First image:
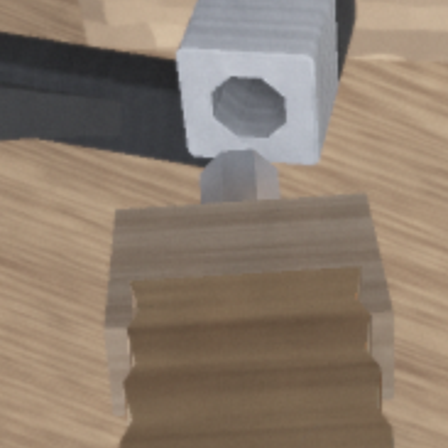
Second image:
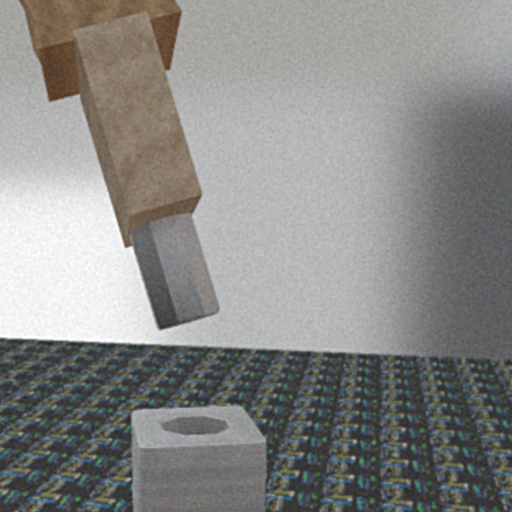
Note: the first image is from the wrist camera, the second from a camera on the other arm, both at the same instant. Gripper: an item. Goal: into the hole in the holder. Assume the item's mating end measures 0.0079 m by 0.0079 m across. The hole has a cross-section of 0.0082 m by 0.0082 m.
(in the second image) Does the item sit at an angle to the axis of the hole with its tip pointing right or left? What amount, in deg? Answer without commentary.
Right, 16°

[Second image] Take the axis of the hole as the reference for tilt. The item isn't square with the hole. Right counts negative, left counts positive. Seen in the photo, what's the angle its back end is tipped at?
16°

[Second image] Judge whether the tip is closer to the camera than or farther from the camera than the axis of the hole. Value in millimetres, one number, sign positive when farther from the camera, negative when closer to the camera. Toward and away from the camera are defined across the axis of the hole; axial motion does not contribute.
1.6

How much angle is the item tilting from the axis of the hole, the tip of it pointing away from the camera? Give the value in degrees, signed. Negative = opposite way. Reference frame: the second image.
-13

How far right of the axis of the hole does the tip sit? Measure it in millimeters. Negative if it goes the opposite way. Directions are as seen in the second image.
-0.7

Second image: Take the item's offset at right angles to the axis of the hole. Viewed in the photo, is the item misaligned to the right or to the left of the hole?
Left
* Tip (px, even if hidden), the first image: x=239, y=183
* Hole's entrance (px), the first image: x=248, y=109
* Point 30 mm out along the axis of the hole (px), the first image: x=185, y=304
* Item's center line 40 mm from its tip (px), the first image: x=253, y=402
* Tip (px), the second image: x=188, y=321
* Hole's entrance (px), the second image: x=195, y=423
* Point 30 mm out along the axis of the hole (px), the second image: x=194, y=180
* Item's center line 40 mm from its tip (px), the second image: x=97, y=18
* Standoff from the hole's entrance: 12.7 mm
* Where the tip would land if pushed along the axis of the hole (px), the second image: x=189, y=419
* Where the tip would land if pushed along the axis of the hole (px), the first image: x=263, y=107
